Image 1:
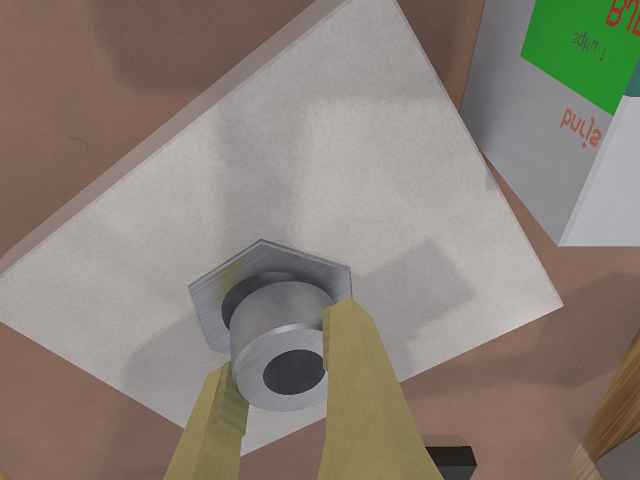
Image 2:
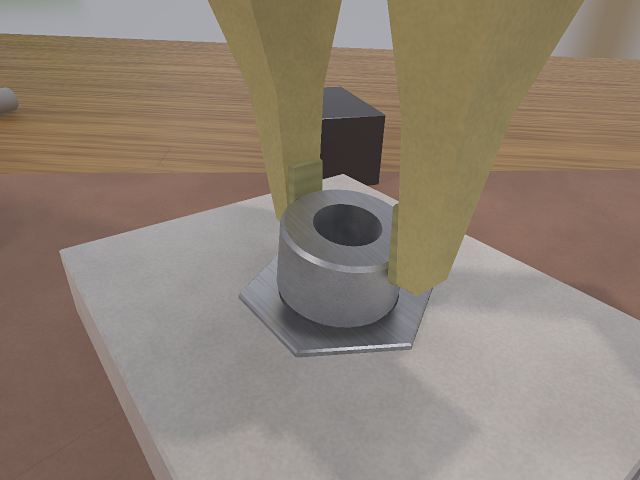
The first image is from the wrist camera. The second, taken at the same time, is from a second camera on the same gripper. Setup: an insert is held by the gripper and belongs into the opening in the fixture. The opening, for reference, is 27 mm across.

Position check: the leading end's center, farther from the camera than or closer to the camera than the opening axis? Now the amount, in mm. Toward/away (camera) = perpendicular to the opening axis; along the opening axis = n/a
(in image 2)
closer, 2.1 mm

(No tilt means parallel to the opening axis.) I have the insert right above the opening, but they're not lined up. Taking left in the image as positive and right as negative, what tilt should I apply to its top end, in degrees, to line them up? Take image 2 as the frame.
5°

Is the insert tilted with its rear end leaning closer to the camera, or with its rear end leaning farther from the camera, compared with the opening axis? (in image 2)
closer

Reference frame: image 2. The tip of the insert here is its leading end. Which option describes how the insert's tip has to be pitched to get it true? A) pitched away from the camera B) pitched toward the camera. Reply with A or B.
B
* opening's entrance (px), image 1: x=276, y=313
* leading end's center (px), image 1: x=284, y=325
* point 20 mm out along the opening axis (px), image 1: x=274, y=381
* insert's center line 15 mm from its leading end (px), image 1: x=294, y=372
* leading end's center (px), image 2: x=337, y=280
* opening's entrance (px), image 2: x=338, y=287
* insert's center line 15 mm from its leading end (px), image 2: x=347, y=224
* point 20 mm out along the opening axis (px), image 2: x=343, y=207
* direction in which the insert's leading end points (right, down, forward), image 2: [-0.10, 0.78, 0.62]
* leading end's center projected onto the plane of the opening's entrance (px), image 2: x=336, y=293
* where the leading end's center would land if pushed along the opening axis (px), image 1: x=284, y=314

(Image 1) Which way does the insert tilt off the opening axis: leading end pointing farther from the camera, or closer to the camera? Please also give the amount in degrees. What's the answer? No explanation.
farther, 5°

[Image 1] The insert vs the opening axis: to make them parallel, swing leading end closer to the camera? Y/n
yes
